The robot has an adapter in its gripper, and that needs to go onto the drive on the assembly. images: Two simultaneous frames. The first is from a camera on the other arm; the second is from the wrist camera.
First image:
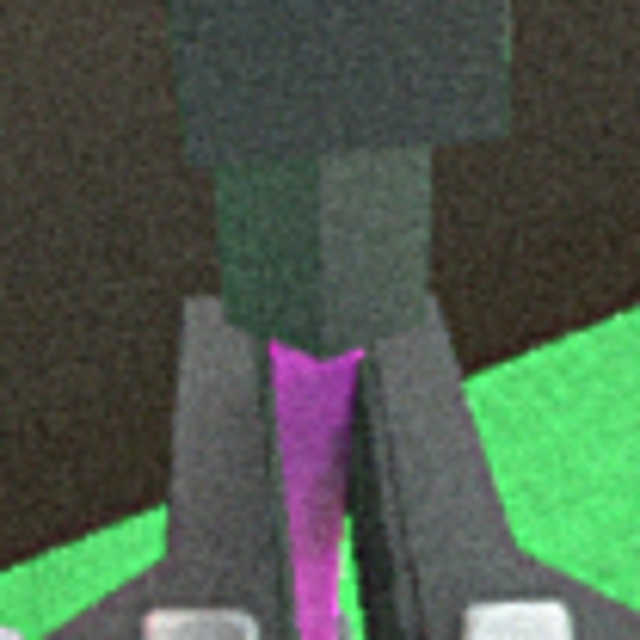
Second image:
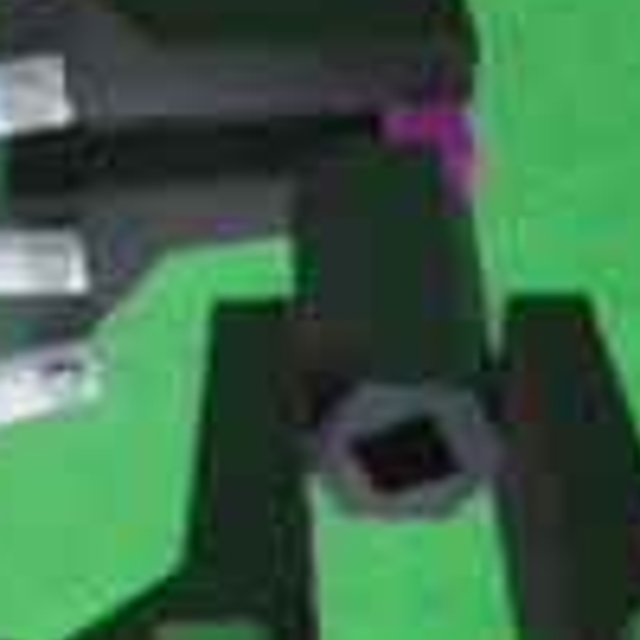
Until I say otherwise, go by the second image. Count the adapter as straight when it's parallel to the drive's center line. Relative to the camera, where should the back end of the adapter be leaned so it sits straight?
Away from the camera

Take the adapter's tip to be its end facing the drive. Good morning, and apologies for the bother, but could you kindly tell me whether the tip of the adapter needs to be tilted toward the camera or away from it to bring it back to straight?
Toward

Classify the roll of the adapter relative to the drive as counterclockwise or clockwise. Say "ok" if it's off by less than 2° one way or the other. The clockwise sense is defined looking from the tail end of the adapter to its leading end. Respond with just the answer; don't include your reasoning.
Counterclockwise

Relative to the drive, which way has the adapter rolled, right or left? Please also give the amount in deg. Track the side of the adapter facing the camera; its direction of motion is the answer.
Left, 24°

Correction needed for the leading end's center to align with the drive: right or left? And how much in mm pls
Right, 5 mm
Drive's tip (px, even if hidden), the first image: (316, 259)
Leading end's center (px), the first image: (325, 286)
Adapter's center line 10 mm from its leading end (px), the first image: (323, 173)
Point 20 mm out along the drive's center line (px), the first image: (330, 20)
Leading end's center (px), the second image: (380, 201)
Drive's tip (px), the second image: (438, 183)
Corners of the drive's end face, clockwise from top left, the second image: (402, 155), (477, 152), (473, 210), (399, 213)
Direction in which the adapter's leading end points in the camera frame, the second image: [-0.04, -0.66, 0.75]
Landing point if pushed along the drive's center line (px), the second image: (378, 186)
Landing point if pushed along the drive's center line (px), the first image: (324, 306)

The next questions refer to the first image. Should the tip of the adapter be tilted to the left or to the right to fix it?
The tip should be tilted to the left.

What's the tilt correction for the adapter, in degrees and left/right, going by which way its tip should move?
3° left
